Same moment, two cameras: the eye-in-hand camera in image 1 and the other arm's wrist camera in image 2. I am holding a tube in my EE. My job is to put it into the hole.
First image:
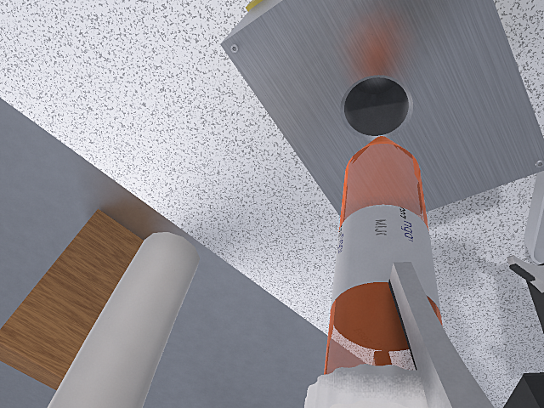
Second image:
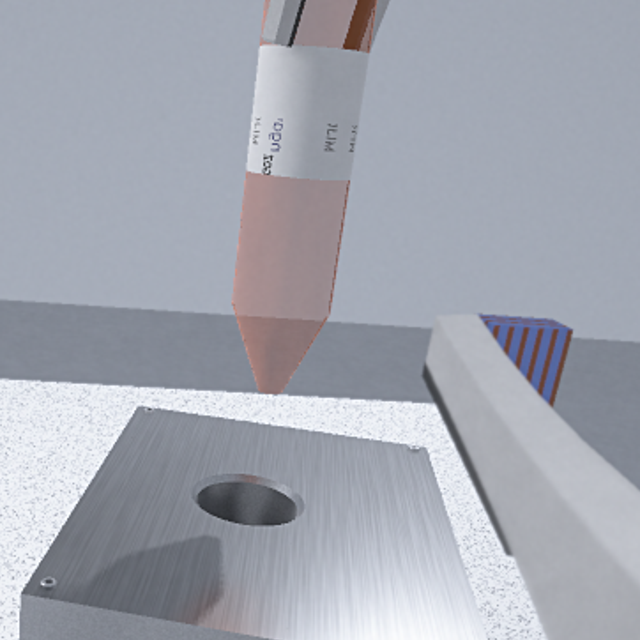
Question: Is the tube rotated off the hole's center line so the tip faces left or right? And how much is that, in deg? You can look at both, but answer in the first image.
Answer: right, 1 degree

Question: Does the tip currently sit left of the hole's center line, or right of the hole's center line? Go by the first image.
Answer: right

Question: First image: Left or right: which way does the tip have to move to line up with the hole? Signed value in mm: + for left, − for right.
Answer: 2

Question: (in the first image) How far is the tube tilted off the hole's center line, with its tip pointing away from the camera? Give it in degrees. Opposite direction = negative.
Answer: 0
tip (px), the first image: (381, 143)
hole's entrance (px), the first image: (375, 109)
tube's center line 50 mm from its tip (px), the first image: (382, 213)
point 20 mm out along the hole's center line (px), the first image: (376, 127)
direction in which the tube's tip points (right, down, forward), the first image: [0.19, -0.60, 0.77]
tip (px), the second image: (270, 390)
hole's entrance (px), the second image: (247, 498)
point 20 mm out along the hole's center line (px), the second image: (255, 440)
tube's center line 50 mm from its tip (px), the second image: (291, 224)
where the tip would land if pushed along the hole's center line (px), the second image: (254, 499)
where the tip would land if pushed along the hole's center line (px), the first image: (380, 107)
